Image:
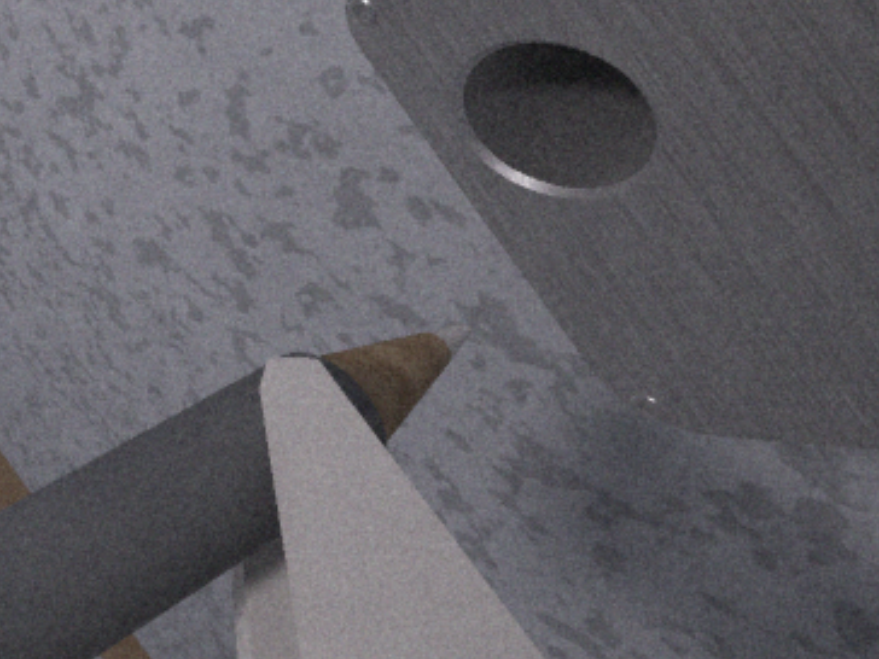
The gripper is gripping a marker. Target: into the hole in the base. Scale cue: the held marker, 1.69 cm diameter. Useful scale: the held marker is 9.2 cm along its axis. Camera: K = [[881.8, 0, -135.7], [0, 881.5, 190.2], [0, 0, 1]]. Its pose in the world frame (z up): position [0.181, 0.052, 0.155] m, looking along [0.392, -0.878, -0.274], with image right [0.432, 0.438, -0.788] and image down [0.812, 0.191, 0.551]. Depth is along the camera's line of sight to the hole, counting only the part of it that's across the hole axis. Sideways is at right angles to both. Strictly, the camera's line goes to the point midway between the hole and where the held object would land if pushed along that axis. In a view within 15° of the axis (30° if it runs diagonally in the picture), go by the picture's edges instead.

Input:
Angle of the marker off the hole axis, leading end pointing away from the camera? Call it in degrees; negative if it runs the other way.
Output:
12
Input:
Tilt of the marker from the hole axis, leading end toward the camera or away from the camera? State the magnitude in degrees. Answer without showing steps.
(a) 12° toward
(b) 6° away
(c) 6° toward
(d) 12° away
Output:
d
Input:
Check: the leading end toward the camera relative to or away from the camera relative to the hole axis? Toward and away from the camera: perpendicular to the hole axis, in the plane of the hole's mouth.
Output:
away
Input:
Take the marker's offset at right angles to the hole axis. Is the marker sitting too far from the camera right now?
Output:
Yes
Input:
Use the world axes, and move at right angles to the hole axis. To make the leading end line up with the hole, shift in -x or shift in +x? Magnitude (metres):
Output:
-x, 0.0199 m
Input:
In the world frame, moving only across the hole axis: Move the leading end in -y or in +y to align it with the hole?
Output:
+y
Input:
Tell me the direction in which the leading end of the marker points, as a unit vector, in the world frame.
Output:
[0.26, 0.00, -0.96]
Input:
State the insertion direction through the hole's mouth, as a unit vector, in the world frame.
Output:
[0.00, 0.00, -1.00]
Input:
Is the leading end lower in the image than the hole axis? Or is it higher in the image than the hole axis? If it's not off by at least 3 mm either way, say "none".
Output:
lower
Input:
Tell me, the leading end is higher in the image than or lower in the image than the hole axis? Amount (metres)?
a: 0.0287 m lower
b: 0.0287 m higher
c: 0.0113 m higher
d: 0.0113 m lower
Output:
d
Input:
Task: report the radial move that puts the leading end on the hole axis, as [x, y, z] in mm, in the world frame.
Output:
[-19.9, 0.8, 0.0]
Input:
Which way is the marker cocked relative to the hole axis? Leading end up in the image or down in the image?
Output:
down
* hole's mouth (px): (547, 121)
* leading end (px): (465, 329)
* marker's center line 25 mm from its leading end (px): (342, 403)
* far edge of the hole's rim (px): (503, 169)
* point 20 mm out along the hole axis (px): (458, 203)
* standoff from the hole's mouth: 0.0226 m
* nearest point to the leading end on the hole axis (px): (445, 215)
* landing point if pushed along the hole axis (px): (559, 236)
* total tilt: 15°
